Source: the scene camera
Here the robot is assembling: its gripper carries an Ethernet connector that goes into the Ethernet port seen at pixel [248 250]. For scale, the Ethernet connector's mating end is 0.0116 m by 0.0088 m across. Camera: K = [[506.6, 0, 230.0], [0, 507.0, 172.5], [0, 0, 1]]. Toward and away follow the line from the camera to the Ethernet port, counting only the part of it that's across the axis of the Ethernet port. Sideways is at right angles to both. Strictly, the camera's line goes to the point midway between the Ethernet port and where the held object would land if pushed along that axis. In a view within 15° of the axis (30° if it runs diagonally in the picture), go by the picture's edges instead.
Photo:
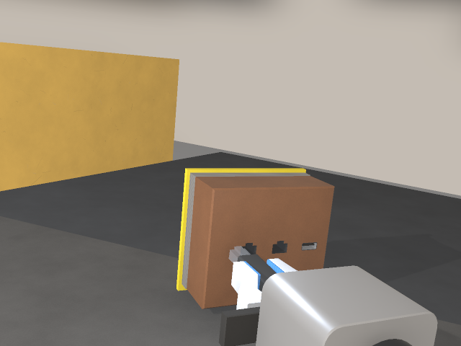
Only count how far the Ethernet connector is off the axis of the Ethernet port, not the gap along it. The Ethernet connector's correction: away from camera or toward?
Away from the camera.
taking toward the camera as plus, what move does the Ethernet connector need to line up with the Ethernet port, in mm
-6.6 mm
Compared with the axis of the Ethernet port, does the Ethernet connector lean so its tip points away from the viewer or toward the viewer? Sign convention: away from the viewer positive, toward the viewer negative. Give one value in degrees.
-5
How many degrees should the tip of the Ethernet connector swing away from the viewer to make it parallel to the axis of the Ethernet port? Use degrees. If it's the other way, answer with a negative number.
+5
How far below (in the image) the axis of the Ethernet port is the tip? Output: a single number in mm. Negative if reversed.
+6.6
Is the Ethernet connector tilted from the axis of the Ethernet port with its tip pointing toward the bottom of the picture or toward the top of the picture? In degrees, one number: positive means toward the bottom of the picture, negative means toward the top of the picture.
-3
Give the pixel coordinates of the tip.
(236, 253)
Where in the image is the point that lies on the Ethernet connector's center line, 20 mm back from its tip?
(249, 266)
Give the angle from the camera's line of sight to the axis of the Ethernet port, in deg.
34 degrees
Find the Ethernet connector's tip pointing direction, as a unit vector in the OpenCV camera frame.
[-0.42, -0.31, 0.85]
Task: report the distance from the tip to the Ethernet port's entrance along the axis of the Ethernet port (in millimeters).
0.6 mm
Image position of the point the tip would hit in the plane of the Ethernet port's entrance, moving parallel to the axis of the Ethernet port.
(236, 252)
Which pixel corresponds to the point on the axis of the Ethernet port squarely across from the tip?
(248, 251)
